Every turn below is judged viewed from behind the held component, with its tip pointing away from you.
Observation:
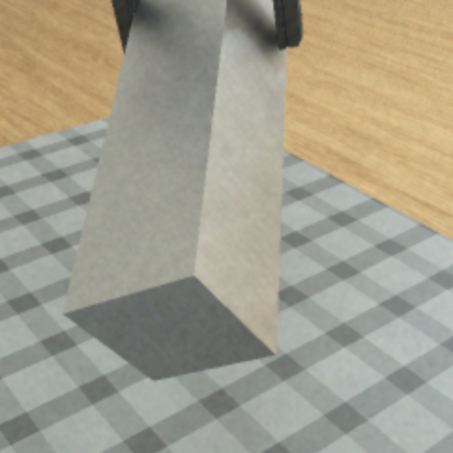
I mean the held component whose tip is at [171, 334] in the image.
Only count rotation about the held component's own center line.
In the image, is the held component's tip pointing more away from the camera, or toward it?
toward
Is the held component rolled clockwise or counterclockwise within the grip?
clockwise
